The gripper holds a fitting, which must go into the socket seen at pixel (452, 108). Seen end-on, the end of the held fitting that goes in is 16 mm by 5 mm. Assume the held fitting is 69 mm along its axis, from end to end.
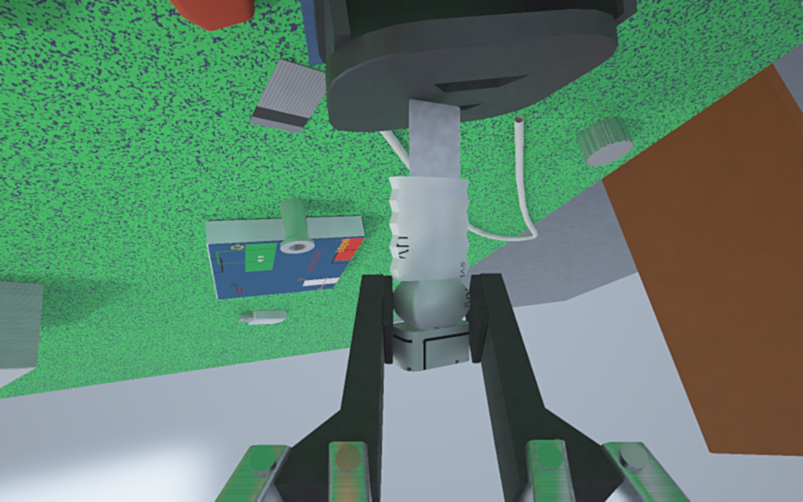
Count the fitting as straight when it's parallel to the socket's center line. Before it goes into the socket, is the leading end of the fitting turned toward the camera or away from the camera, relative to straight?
away
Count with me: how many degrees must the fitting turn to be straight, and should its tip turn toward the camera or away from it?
2.3 degrees, toward the camera.
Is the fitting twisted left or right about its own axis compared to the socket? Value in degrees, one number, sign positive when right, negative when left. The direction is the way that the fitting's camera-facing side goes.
19.7
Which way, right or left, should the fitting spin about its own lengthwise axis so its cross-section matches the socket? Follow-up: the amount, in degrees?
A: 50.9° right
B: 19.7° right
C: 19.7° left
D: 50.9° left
C
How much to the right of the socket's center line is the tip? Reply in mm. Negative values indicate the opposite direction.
-6.0
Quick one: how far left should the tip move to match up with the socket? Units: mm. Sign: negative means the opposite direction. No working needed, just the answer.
-6.0
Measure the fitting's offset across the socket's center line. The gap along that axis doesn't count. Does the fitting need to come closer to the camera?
No.
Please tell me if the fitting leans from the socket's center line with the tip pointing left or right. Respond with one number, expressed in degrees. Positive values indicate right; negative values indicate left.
7.4
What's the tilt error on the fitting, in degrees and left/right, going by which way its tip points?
7.4° right
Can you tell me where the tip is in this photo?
(430, 105)
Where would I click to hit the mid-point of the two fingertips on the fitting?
(430, 295)
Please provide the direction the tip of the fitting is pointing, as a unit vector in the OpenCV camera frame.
[-0.01, -1.00, -0.06]
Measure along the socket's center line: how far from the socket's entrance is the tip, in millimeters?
1.0 mm
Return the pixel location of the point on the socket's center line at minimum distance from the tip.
(453, 112)
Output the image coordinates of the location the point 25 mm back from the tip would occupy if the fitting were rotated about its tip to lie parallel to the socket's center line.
(442, 198)
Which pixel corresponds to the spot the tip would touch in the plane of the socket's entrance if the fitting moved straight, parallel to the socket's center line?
(429, 101)
